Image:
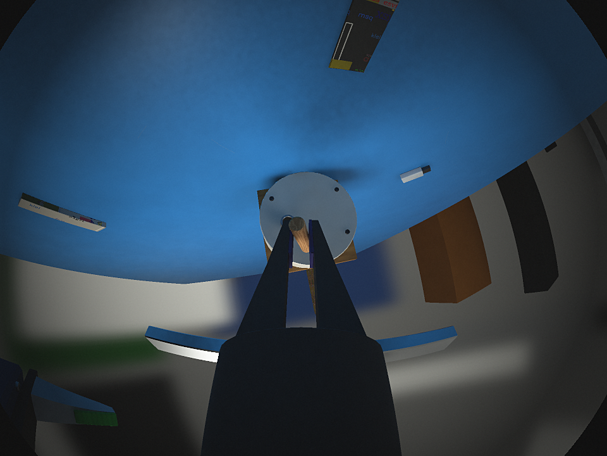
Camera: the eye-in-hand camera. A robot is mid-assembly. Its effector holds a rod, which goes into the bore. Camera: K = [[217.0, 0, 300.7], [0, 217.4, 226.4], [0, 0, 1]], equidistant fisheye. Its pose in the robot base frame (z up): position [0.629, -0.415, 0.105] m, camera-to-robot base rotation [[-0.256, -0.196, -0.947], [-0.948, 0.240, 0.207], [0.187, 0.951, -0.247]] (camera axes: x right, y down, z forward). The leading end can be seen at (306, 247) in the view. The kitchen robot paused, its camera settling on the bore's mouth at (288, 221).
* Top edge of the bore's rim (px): (288, 216)
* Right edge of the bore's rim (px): (293, 221)
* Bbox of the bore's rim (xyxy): [282, 216, 293, 227]
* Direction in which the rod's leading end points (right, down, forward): [0.11, 0.28, 0.95]
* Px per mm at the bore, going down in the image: 1.1
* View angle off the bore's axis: 16.8°
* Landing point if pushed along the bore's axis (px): (305, 248)
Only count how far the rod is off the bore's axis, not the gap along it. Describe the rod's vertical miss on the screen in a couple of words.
Too far down
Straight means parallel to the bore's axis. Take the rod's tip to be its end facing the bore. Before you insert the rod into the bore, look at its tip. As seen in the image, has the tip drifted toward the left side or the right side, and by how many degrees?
The right side, 10.7 degrees
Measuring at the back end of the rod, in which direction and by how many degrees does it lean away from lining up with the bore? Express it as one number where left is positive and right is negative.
+10.7°
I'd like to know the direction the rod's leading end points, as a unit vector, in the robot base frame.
[-0.98, 0.16, 0.05]
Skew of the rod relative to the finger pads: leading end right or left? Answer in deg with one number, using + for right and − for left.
6.1
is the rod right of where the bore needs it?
yes
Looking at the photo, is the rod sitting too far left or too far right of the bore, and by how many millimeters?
Too far right, 15 mm
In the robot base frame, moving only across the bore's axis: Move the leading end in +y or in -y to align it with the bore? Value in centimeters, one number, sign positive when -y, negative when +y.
-1.0
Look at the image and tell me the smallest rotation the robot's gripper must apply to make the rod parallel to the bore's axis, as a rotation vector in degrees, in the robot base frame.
[-1, -3, -10]
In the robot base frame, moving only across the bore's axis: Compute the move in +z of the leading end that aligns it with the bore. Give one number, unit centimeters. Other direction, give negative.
-2.6
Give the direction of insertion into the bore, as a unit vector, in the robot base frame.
[-0.94, 0.34, 0.00]
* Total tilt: 10.8°
